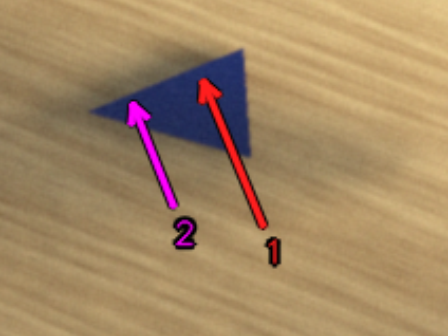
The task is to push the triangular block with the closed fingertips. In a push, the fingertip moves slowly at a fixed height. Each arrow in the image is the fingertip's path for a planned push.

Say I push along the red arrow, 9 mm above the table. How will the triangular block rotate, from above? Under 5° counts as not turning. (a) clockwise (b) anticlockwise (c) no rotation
b
